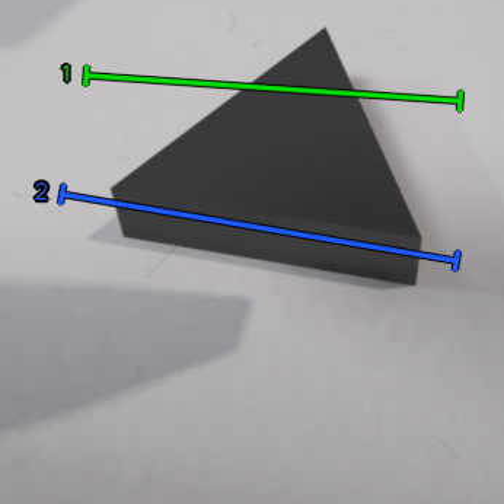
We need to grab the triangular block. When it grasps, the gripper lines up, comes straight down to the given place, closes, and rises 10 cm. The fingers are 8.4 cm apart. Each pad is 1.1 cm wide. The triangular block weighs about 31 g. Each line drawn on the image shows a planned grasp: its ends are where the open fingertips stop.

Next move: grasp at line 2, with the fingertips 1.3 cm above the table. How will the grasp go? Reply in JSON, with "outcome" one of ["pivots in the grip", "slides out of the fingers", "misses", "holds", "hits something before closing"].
{"outcome": "holds"}
